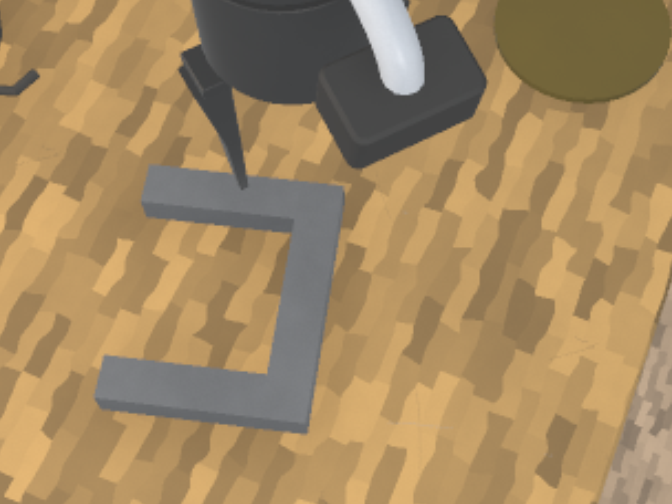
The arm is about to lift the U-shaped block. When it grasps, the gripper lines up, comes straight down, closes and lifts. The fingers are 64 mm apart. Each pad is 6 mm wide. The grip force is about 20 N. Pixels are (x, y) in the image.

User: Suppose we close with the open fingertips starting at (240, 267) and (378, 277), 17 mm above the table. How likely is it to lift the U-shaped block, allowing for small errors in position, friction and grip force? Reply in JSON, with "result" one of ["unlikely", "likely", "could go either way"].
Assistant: {"result": "could go either way"}
